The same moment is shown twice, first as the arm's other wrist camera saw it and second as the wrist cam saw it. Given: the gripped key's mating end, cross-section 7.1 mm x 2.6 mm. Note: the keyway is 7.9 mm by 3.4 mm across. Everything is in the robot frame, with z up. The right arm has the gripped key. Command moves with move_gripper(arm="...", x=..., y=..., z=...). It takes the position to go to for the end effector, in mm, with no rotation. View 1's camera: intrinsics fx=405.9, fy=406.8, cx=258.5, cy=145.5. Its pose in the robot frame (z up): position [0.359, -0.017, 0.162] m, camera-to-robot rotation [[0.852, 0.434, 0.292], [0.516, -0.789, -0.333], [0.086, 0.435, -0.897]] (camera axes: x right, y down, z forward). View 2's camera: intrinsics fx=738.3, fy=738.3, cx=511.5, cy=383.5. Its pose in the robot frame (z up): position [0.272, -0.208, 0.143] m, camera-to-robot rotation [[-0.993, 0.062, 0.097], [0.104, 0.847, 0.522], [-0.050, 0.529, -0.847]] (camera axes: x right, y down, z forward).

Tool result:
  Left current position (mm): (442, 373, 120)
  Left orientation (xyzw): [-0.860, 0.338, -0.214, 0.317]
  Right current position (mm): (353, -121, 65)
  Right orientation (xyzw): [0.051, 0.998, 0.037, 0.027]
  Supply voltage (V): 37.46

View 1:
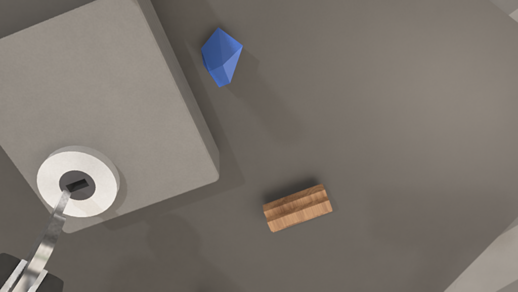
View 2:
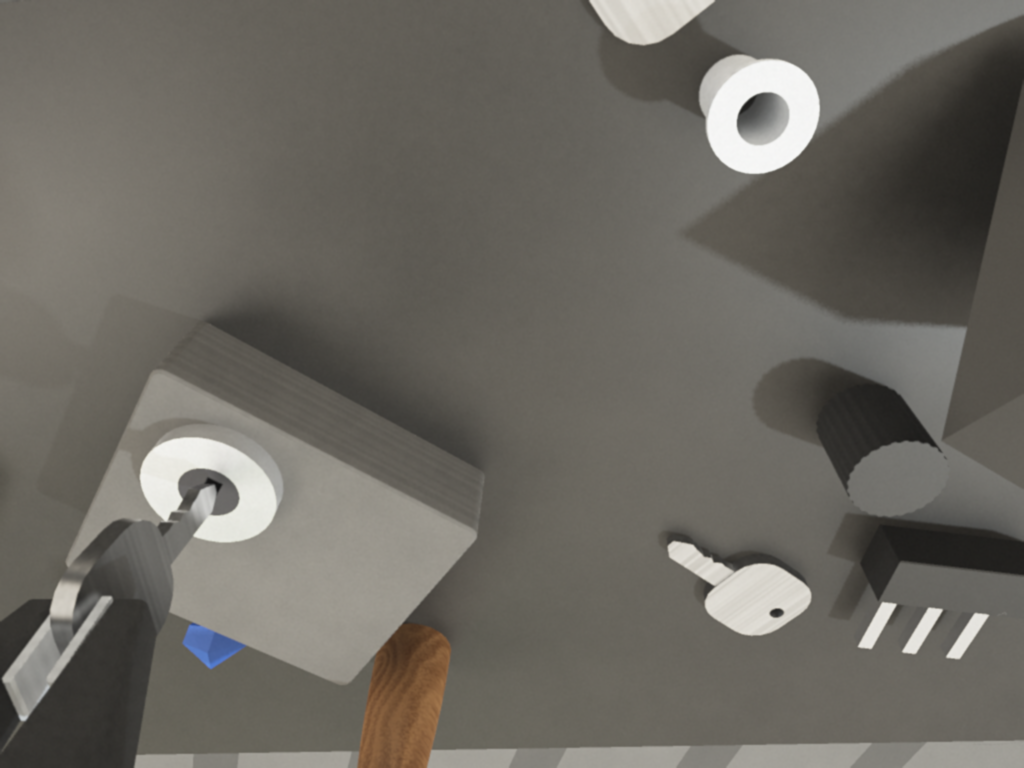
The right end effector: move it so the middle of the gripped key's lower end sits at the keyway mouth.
move_gripper(arm="right", x=355, y=-118, z=62)
